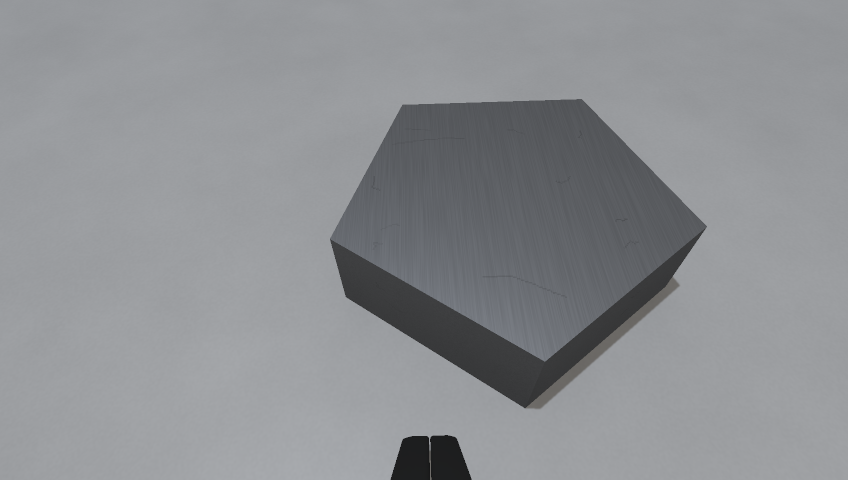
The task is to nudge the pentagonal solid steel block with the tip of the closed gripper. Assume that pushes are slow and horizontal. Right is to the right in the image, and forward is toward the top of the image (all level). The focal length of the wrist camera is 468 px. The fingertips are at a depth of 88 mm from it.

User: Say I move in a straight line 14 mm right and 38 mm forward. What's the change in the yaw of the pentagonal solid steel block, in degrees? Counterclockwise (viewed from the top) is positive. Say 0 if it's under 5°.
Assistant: 0

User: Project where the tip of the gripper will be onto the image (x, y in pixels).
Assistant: (485, 280)

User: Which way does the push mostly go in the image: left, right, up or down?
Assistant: up

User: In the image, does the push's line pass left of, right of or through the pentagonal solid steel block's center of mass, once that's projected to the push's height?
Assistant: Through it
